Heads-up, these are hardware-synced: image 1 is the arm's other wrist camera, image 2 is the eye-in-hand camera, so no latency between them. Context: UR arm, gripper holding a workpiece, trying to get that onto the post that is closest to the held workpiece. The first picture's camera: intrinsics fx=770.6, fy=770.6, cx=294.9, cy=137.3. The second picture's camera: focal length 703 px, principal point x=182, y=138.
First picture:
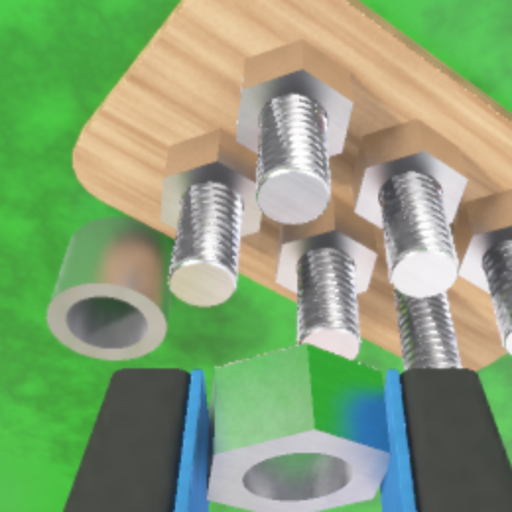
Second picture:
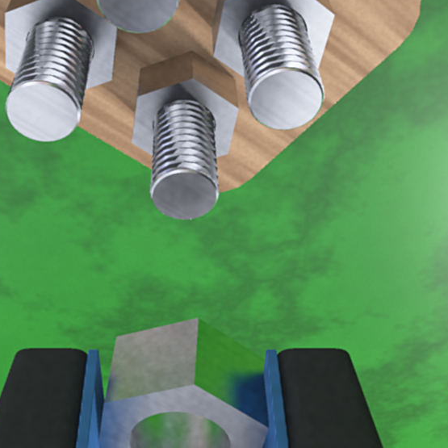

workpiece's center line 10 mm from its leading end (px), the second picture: x=179, y=443
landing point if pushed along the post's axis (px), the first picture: x=293, y=198
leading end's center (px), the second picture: x=185, y=374
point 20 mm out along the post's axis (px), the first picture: x=292, y=298
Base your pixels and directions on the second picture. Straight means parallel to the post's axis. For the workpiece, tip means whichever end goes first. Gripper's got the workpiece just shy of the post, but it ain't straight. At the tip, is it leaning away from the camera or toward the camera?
Away
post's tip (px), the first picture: x=293, y=198
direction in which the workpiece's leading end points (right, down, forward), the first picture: [-0.07, -0.68, 0.73]
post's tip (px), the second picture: x=184, y=196
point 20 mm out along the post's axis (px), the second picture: x=184, y=288
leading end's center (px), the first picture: x=292, y=392
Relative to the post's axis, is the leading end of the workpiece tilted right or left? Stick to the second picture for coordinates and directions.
right
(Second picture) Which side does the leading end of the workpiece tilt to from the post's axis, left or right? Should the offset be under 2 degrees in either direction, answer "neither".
right
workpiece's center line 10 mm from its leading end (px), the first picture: x=298, y=476
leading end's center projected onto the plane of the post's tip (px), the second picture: x=184, y=196
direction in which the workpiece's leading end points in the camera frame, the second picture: [0.07, -0.53, 0.85]
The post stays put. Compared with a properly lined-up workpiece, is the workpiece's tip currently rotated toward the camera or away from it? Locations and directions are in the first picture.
The tip is rotated 6° toward the camera.
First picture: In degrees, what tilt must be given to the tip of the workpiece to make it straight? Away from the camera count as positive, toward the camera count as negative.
+6°
